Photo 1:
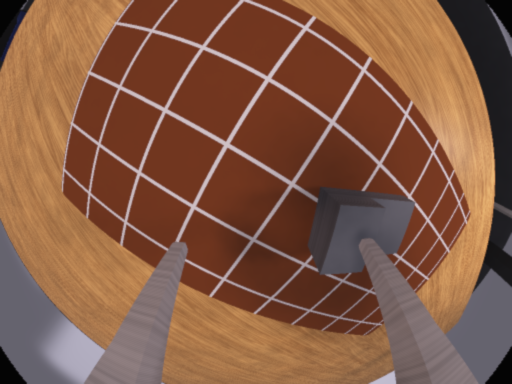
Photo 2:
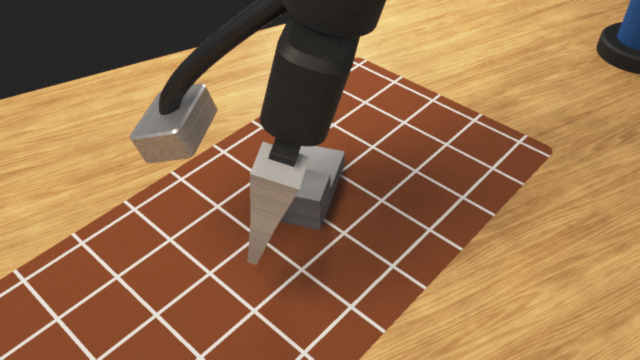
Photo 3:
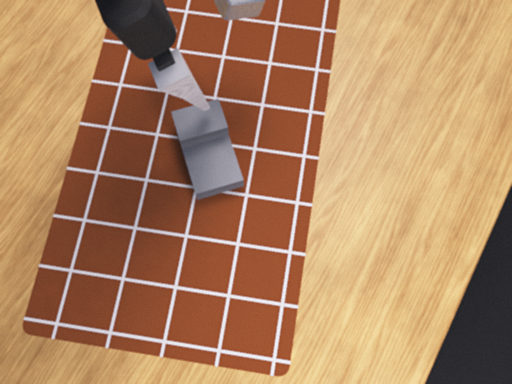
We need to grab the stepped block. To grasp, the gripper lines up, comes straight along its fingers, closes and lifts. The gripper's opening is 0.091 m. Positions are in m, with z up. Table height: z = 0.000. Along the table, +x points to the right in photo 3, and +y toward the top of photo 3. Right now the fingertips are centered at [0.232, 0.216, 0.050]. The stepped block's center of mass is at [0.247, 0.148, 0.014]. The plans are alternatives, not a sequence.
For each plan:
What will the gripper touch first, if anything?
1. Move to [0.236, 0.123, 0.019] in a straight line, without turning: The stepped block
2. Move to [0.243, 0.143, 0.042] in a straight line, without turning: Nothing
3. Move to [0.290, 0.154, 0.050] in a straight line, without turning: Nothing
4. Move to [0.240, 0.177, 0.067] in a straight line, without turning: Nothing
